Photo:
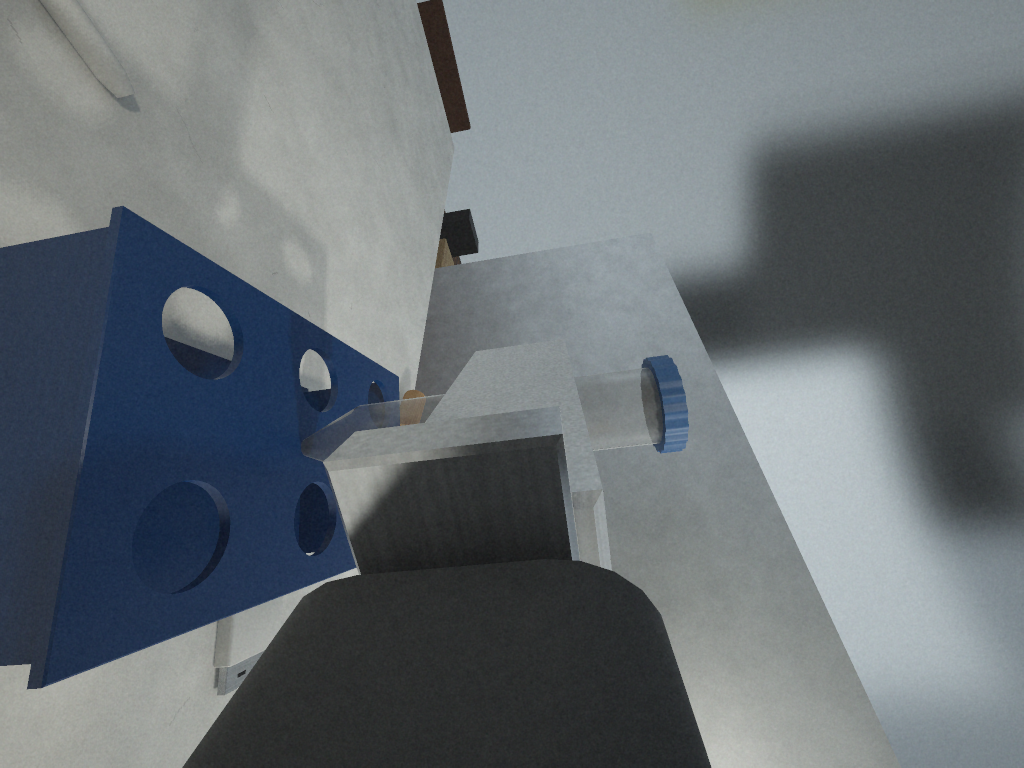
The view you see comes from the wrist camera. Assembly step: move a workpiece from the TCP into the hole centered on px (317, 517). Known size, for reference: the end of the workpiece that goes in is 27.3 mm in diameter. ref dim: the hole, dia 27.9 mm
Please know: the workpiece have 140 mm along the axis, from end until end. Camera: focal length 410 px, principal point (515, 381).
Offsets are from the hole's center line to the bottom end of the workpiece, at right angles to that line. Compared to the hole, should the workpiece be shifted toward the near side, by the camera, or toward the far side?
Toward the far side, 6.3 mm.

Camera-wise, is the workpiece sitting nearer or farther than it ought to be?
nearer

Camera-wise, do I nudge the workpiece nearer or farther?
farther

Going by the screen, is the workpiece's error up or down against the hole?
The error is up on the screen.

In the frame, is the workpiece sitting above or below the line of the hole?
Above

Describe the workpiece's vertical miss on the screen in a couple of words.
Too far up
